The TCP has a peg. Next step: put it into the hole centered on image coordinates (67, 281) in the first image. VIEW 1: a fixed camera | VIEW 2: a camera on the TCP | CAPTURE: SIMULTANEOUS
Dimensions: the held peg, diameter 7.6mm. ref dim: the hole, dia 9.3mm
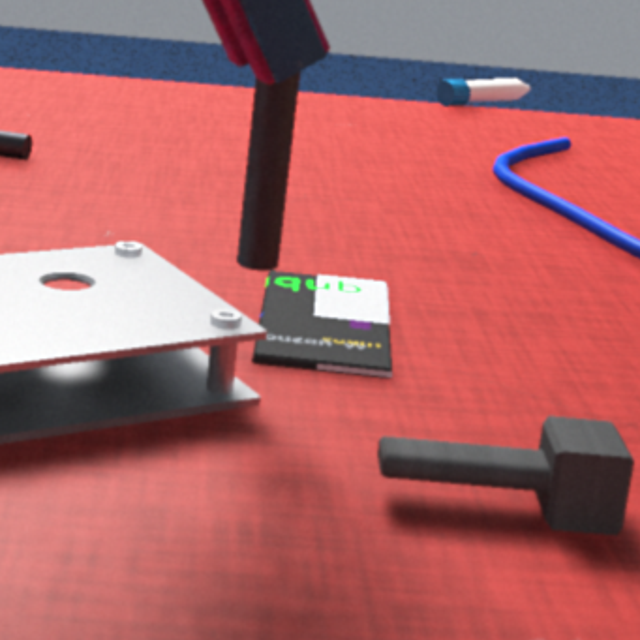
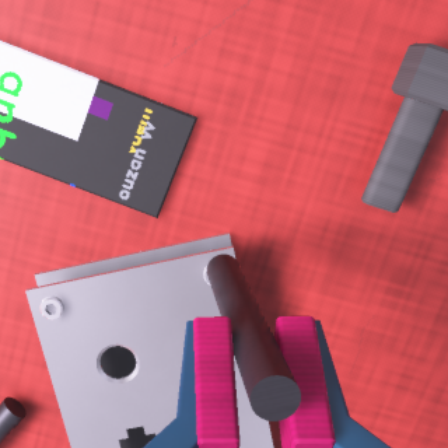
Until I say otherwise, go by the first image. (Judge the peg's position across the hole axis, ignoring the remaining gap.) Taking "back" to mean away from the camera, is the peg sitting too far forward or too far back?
too far forward
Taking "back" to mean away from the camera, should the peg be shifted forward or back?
back
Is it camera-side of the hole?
Yes.
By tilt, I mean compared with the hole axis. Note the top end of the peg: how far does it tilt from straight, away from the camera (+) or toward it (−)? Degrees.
-3°
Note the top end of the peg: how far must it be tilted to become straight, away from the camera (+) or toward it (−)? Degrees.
3°
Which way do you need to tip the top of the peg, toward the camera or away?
away
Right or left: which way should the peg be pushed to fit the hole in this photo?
It should be pushed to the left.
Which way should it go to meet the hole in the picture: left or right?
Left
